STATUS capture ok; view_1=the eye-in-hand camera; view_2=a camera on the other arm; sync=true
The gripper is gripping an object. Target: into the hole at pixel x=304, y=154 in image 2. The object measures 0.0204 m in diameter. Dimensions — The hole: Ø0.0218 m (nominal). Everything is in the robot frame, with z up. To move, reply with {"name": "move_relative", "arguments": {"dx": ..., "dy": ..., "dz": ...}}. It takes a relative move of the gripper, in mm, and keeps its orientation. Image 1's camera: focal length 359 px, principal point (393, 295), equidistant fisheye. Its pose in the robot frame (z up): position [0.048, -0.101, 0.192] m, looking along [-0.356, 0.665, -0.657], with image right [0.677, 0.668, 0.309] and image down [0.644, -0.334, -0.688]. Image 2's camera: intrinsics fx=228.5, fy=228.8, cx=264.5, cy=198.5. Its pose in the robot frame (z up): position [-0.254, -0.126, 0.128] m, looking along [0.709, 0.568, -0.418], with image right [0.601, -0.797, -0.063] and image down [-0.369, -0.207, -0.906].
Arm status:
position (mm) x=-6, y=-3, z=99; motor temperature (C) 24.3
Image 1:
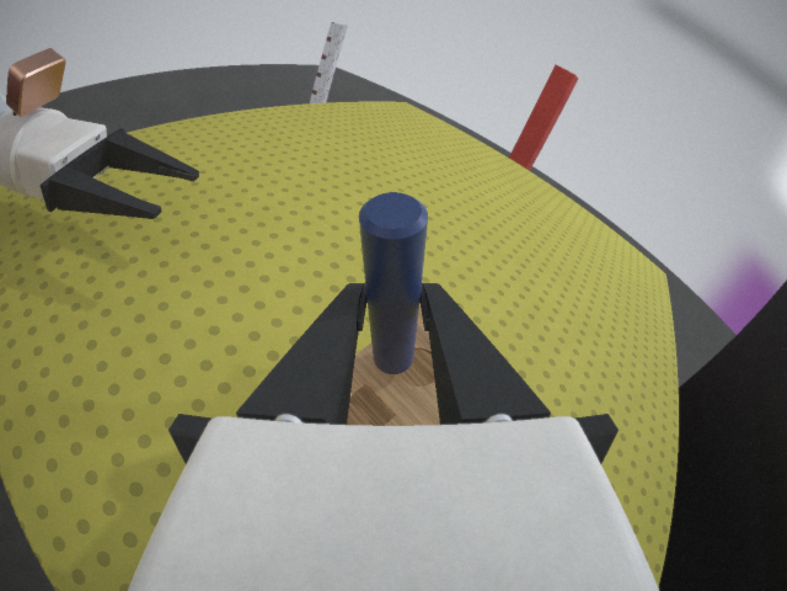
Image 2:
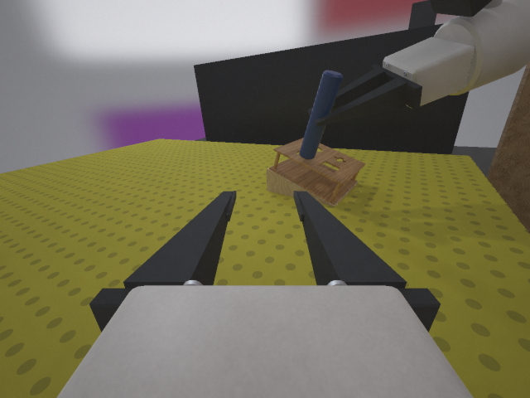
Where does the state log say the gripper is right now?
x=-6, y=-3, z=99
